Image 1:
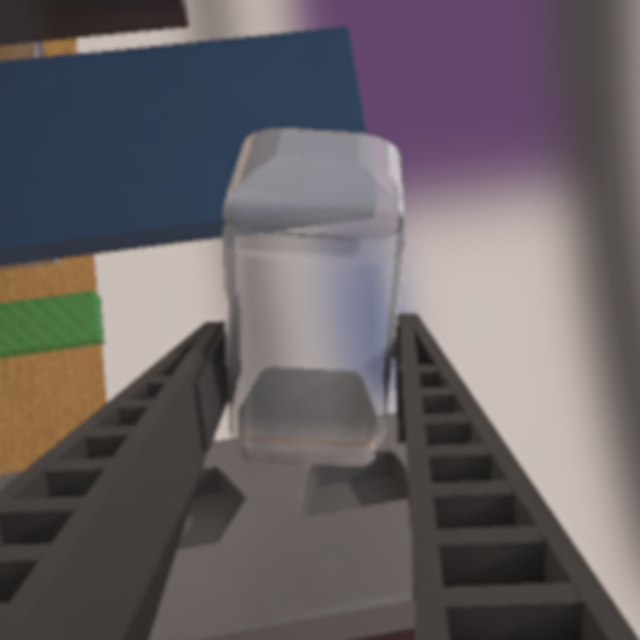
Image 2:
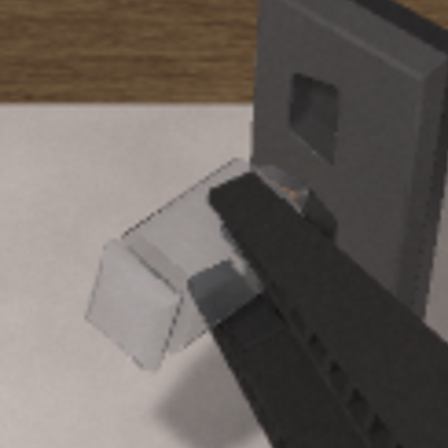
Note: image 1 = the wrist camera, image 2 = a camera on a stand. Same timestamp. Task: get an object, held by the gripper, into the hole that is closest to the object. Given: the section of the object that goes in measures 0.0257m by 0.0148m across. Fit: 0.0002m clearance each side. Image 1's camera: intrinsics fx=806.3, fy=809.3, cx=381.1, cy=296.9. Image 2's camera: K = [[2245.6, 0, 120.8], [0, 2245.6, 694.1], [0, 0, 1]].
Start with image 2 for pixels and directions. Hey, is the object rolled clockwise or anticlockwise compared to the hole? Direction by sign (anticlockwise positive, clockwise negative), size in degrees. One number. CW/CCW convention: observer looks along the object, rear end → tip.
-9
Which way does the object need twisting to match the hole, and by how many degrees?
Counterclockwise, 9°
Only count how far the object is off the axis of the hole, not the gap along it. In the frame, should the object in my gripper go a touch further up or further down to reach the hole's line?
up
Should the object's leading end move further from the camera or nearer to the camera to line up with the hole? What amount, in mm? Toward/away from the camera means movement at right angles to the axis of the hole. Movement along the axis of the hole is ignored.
3.9 mm nearer
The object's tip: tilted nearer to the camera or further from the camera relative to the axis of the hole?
Further
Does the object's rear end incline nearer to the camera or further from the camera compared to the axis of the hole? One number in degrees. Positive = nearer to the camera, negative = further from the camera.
6
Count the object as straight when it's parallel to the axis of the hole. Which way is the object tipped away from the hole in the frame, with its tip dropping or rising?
dropping
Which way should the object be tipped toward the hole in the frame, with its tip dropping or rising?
rising
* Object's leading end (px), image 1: (308, 438)
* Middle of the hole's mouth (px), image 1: (355, 479)
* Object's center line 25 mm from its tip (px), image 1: (312, 337)
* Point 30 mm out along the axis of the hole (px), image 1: (346, 378)
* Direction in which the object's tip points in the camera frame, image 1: [-0.08, 0.83, 0.55]
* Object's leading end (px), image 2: (278, 203)
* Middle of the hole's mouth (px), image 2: (313, 115)
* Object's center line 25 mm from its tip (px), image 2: (215, 248)
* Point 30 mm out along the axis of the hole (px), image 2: (237, 178)
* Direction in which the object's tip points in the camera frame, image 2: [0.67, -0.56, 0.50]
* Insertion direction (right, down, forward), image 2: [0.67, -0.63, 0.39]
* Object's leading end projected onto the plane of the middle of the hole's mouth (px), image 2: (334, 156)
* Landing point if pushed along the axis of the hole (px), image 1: (318, 513)
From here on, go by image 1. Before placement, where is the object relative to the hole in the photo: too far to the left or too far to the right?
It's too far to the left.
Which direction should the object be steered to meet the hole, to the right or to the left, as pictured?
It should be steered to the right.
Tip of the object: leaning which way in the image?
Left
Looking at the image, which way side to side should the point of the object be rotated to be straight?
Right
